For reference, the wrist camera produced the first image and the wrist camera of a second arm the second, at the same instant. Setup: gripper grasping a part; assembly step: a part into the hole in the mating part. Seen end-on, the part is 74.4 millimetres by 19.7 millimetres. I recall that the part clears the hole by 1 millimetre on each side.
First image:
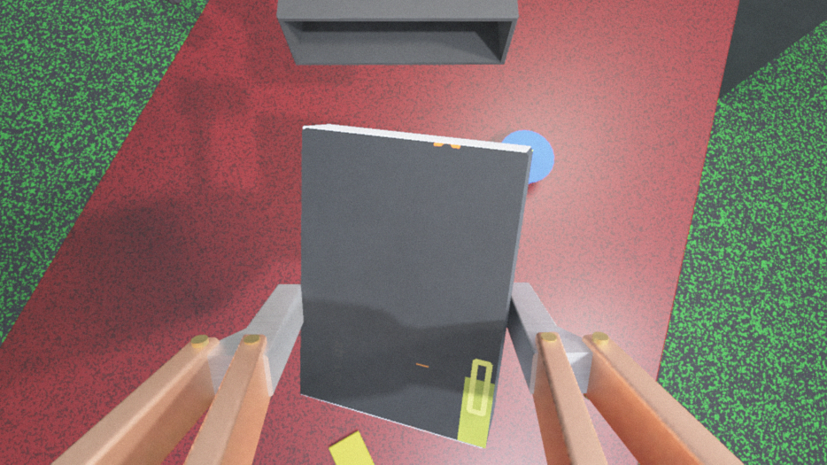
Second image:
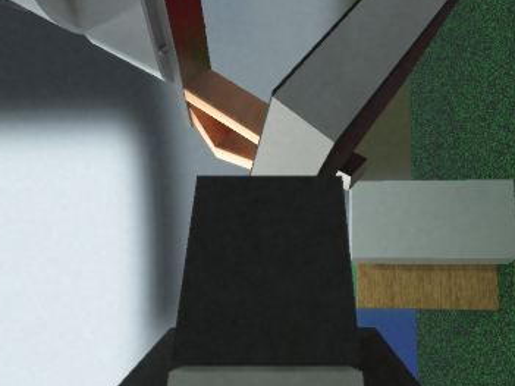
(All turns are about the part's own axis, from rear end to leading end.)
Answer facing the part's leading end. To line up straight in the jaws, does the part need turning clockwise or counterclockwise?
Counterclockwise
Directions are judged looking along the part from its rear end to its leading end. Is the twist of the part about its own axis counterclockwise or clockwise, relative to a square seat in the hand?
Counterclockwise
